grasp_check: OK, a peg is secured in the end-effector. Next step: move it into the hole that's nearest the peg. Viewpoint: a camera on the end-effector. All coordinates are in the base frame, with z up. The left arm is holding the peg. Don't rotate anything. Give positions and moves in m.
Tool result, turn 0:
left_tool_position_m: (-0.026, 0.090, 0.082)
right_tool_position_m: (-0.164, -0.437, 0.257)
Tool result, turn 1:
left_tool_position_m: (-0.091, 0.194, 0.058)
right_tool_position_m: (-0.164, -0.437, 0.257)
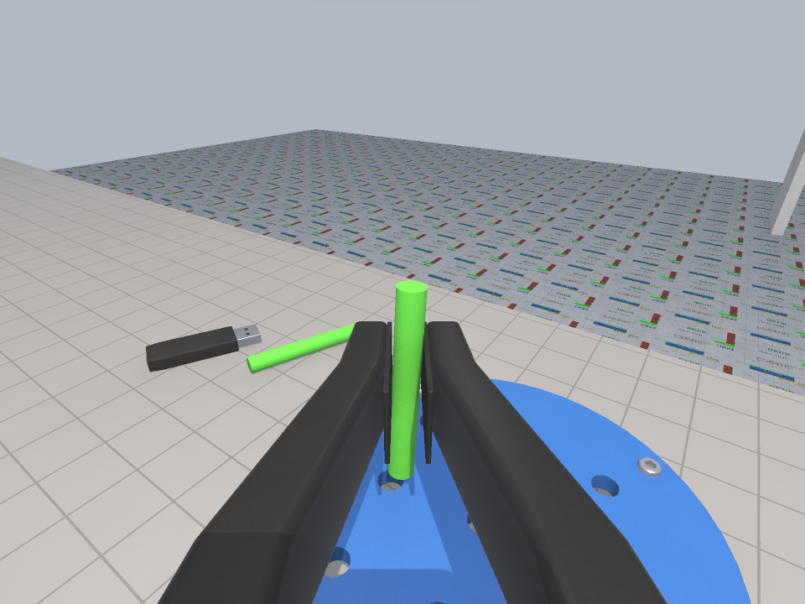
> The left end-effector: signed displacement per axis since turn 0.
(-0.065, 0.104, -0.024)
